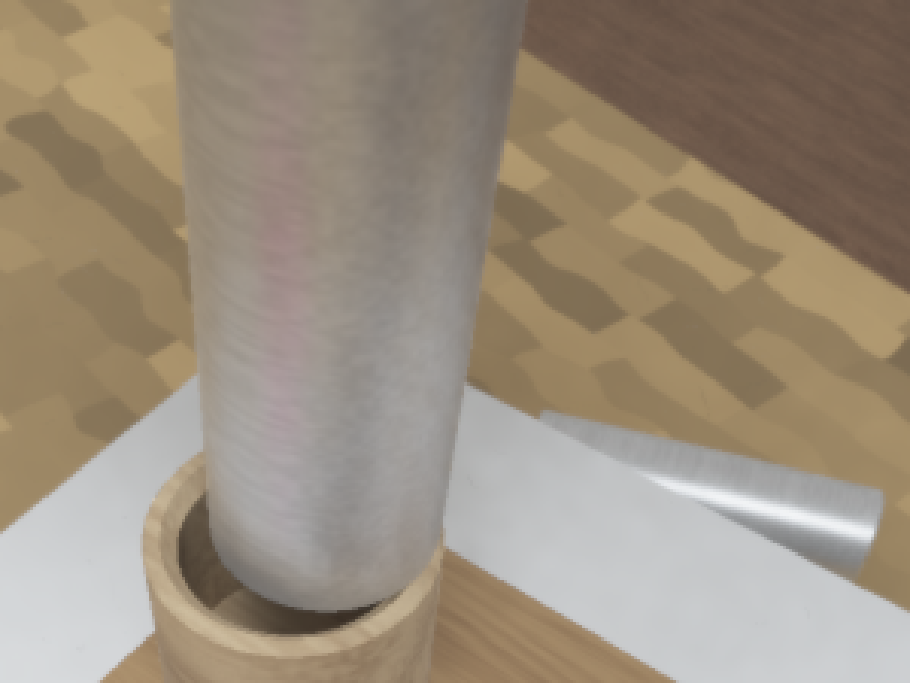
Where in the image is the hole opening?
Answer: (292, 532)
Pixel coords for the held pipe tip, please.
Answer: (325, 516)
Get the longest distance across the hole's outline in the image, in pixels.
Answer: 233 px
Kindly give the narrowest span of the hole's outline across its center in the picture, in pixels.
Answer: 175 px
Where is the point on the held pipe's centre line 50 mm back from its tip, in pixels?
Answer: (340, 158)
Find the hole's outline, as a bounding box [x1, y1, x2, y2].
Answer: [175, 448, 409, 625]
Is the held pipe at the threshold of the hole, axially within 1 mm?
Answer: yes
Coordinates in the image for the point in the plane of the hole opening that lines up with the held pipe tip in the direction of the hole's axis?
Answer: (325, 521)
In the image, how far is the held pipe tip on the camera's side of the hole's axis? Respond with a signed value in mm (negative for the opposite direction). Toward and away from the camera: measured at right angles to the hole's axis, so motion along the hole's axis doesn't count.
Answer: -2
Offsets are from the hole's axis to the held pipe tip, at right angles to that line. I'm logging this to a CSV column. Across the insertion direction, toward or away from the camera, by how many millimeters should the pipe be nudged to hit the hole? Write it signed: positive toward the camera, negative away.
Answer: 2
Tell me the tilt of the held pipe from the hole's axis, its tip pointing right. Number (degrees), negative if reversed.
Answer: -1
